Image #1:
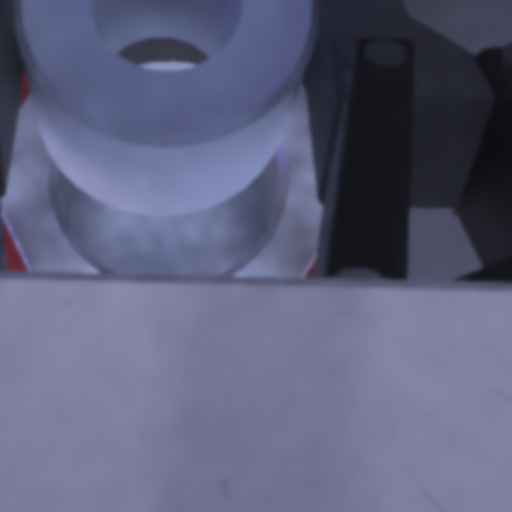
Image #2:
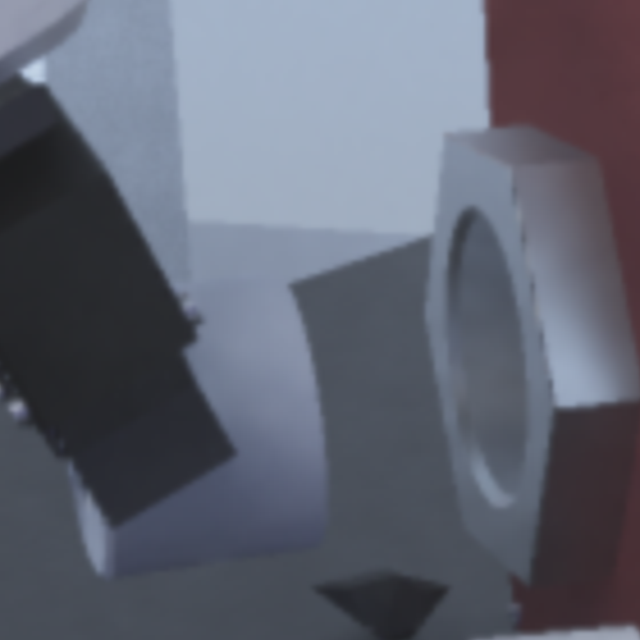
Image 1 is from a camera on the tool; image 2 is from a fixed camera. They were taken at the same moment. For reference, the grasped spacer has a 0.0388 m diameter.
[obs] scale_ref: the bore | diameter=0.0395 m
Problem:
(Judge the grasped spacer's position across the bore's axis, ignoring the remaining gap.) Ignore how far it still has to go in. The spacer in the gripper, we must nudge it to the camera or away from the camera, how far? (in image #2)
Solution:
Away from the camera, 0.6 mm.

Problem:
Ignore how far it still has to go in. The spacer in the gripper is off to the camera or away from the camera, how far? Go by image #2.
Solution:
To the camera, 0.6 mm.

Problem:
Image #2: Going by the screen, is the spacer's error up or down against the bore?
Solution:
The error is down on the screen.

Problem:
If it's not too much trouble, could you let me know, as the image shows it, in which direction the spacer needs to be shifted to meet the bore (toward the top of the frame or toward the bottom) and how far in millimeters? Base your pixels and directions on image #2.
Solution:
Toward the top of the frame, 4.5 mm

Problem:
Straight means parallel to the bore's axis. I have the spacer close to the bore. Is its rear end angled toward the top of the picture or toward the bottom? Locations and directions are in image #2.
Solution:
Bottom
